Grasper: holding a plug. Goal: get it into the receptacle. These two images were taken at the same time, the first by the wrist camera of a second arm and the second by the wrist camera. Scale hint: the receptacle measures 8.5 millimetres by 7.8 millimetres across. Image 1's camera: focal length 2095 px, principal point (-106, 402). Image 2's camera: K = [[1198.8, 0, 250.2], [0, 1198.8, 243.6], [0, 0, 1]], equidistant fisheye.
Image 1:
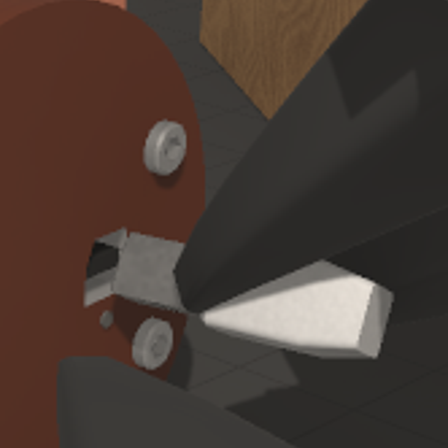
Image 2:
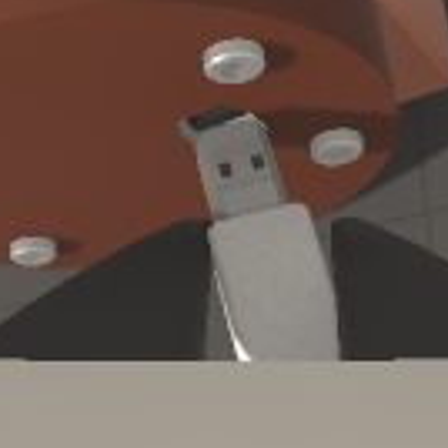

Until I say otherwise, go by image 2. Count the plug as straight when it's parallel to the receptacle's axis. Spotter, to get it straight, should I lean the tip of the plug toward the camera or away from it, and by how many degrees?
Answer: Toward the camera, 4°

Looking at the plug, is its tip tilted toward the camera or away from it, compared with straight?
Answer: away

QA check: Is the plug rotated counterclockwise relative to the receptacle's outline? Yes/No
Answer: No

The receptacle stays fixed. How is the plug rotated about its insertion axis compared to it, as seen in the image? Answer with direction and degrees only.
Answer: clockwise 28 degrees

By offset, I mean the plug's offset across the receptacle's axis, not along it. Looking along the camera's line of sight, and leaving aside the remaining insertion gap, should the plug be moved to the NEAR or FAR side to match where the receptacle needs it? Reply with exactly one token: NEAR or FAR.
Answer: FAR

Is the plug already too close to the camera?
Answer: Yes

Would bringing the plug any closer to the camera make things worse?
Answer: Yes

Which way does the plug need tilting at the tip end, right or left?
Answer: Right

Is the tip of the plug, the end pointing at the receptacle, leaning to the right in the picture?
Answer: No

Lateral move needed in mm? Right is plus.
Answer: -1.2 mm
